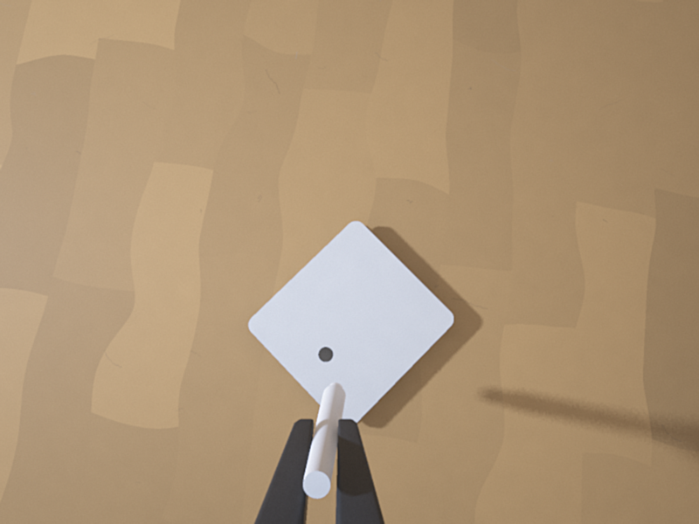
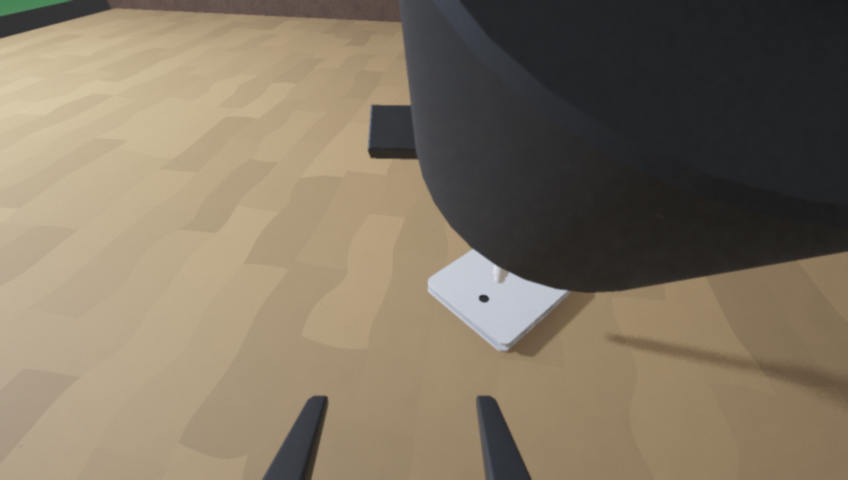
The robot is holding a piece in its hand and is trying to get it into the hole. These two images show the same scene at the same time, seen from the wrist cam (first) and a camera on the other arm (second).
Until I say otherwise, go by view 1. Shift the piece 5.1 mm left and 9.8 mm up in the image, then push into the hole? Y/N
No. Tilt the piece's rear end 2.4° right and 6.3° up in the image, pivoting on its tip. Then make that move, and slide it straight in.
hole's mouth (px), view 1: (325, 354)
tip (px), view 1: (335, 390)
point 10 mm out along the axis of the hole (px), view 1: (324, 357)
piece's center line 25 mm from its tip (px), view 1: (330, 416)
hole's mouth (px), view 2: (483, 298)
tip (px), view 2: (499, 279)
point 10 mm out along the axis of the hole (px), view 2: (485, 287)
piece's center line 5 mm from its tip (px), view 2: (500, 273)
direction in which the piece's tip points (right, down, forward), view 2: [0.04, 0.68, 0.73]
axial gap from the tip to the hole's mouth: 28.0 mm
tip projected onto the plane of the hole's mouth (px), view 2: (493, 311)
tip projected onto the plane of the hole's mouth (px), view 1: (337, 376)
